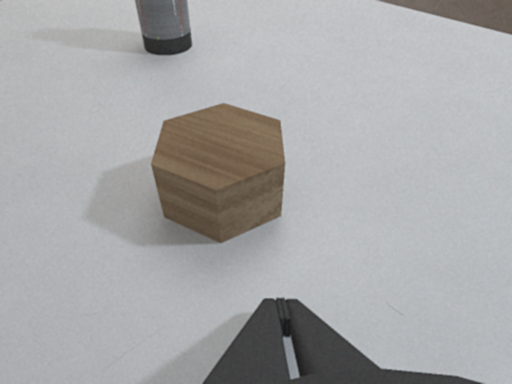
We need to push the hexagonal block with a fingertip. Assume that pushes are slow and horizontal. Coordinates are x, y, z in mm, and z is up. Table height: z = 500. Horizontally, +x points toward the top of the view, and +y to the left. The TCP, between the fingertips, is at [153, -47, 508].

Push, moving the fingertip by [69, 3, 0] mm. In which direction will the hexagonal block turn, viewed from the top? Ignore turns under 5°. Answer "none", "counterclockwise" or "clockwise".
counterclockwise
